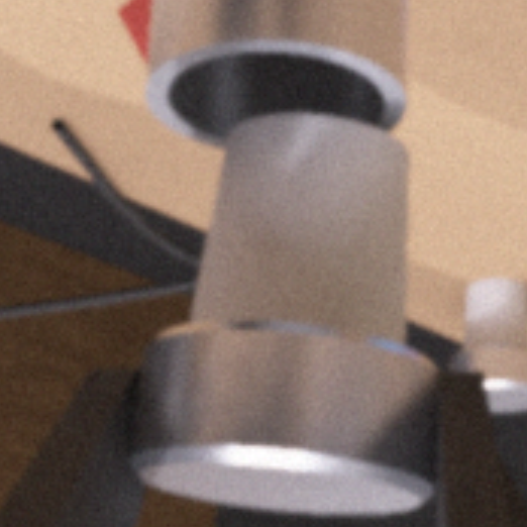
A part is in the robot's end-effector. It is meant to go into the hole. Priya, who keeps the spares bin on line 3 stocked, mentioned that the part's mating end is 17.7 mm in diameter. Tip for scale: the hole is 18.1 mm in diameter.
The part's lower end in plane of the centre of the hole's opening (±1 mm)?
Yes
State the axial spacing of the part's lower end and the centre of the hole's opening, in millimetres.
1.0 mm
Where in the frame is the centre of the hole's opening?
[277, 103]
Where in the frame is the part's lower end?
[319, 149]
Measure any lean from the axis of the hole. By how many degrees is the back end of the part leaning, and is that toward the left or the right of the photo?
4°, toward the left.
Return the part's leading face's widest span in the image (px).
182 px
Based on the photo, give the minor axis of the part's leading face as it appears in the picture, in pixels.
64 px
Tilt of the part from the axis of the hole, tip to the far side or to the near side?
Near side
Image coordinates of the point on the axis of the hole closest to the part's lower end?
[276, 113]
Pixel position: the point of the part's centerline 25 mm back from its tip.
[286, 433]
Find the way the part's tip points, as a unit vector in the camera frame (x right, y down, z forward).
[0.08, -0.94, 0.32]
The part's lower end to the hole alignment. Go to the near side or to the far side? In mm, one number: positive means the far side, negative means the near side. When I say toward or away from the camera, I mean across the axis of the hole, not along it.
-6.6
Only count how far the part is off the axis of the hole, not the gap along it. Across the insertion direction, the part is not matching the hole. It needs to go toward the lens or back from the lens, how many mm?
Toward the lens, 6.6 mm.
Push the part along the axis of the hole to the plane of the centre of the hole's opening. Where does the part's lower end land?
[319, 138]
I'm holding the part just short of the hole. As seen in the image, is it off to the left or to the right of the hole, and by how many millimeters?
To the right, 3.7 mm
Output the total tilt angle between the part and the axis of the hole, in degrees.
6°
